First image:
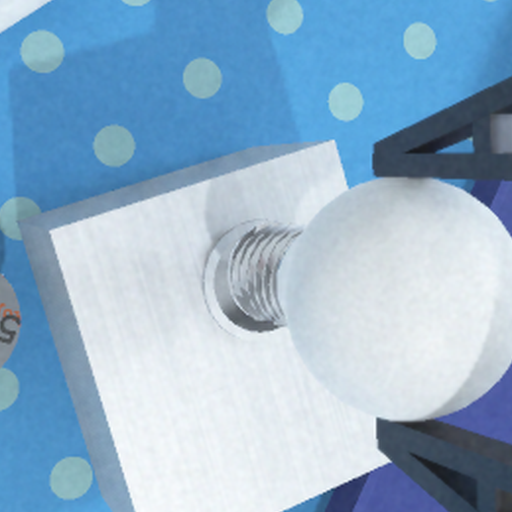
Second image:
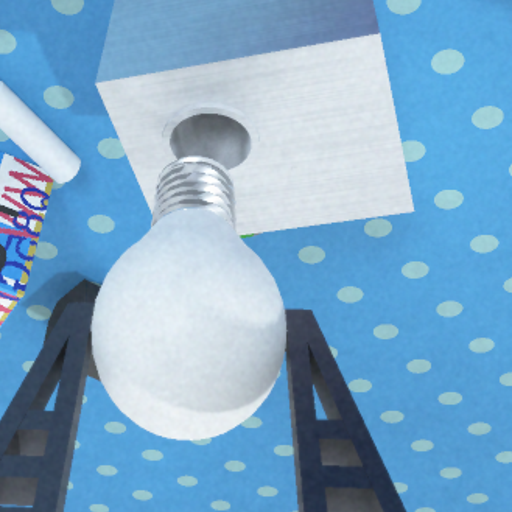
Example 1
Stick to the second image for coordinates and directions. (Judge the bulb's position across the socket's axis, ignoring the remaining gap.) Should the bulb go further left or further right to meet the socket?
right
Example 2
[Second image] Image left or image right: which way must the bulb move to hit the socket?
Image right
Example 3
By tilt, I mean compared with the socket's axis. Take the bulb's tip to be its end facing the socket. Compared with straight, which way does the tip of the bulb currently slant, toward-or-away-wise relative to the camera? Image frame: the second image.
Away from the camera
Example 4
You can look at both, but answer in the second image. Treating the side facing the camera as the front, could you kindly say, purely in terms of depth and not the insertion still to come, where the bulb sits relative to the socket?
Behind it
